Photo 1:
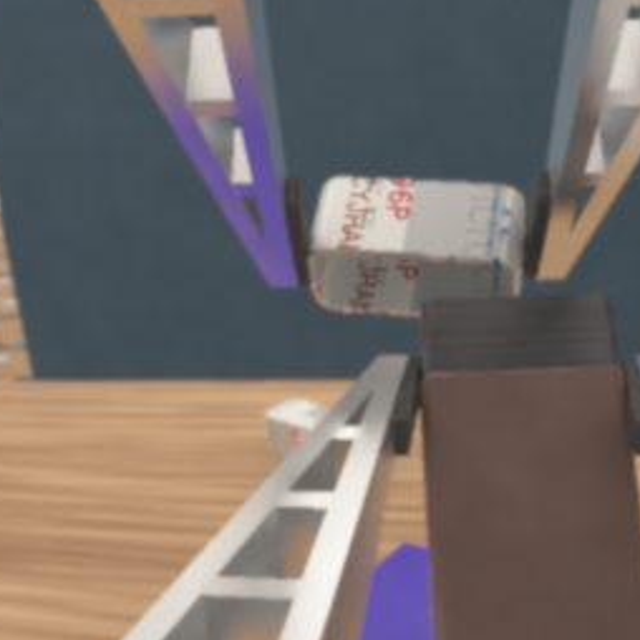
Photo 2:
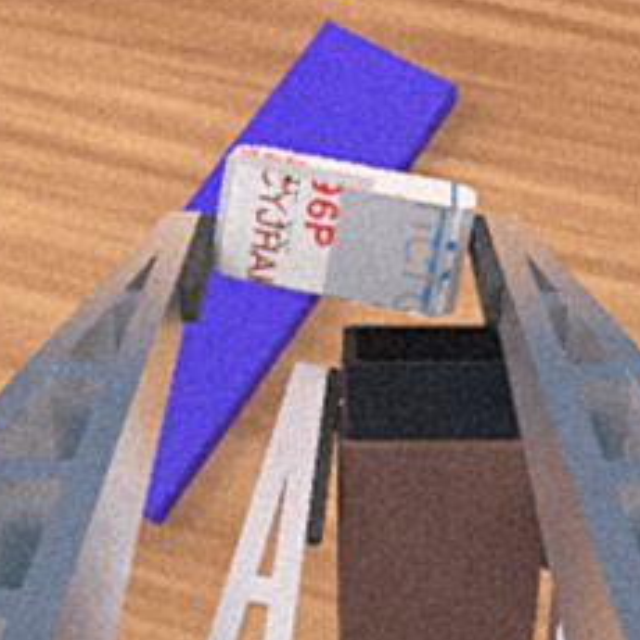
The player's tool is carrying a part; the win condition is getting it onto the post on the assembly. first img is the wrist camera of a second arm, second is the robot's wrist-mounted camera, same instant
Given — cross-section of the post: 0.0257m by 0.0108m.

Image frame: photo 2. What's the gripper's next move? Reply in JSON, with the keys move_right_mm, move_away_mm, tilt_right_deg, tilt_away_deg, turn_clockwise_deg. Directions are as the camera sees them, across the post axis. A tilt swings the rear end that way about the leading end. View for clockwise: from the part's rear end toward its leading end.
{"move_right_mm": 13.9, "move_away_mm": -3.2, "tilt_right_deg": -10, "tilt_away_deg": -9, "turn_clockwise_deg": -6}
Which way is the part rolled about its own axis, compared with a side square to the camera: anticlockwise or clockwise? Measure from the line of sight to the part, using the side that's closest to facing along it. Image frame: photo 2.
Clockwise
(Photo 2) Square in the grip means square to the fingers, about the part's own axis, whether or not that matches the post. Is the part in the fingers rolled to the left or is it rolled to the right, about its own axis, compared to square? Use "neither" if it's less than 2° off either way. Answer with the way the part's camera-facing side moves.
Left
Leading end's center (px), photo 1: (412, 286)
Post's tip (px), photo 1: (513, 314)
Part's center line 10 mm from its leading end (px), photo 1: (421, 232)
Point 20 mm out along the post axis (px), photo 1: (503, 191)
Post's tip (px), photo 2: (446, 343)
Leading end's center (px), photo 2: (334, 281)
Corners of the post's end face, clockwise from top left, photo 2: (341, 324), (543, 323), (556, 362), (341, 364)
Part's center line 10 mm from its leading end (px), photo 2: (348, 202)
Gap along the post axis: 7 mm
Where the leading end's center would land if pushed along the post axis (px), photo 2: (334, 330)
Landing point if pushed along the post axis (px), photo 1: (413, 329)
